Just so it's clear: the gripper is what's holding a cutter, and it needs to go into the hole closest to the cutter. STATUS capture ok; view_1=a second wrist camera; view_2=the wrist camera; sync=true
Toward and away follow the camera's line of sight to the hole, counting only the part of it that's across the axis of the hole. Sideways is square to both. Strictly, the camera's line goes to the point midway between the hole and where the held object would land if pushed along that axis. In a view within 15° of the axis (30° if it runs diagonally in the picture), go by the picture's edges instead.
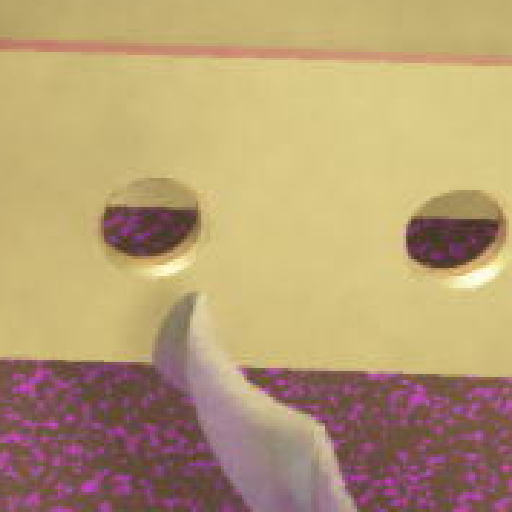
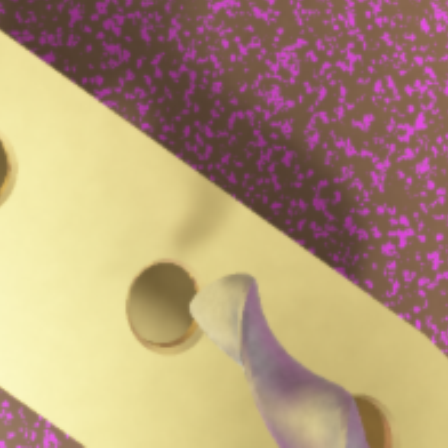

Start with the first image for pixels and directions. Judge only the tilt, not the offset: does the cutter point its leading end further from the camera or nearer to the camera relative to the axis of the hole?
further
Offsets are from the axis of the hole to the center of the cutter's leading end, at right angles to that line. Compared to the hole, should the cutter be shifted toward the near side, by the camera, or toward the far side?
Toward the near side, 4.2 mm.
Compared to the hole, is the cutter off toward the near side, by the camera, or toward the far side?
Toward the far side, 4.2 mm.
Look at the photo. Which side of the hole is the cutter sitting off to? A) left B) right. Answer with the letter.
A
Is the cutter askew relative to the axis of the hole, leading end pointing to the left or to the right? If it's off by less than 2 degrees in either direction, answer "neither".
left
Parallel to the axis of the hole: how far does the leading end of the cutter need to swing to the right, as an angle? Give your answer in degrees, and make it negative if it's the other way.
8
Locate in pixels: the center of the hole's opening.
(154, 228)
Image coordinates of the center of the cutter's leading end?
(180, 331)
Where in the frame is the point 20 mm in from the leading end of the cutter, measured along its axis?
(285, 465)
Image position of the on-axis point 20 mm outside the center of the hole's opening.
(238, 383)
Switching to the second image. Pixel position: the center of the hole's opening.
(168, 306)
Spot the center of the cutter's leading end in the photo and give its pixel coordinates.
(222, 295)
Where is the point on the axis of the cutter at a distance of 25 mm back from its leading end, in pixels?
(324, 432)
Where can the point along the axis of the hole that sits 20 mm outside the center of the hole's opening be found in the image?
(256, 371)
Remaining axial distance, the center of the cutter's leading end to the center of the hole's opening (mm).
8.6 mm
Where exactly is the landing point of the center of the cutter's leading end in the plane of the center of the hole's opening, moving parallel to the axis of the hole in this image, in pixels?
(186, 272)
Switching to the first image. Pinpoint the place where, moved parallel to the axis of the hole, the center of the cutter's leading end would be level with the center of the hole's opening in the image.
(148, 269)
